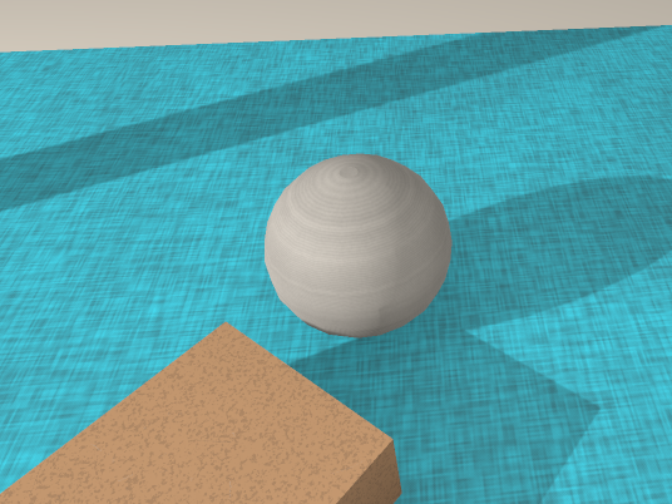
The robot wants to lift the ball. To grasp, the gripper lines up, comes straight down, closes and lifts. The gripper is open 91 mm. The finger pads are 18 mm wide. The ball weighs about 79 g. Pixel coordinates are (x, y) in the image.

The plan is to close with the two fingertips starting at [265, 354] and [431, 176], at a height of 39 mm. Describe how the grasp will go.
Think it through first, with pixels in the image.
Way in: clear.
The fingers overlap it by 24 mm from their tips.
Width at the pads: 59 mm
Once gripped, the pads press on it about 10° from head-on.
Weight: about 79 g
Center of mass: [360, 245], 7 mm horizontally from the middle of where it's gripped
The pads can hold that.
Answer: It's held firmly, and lifts cleanly.
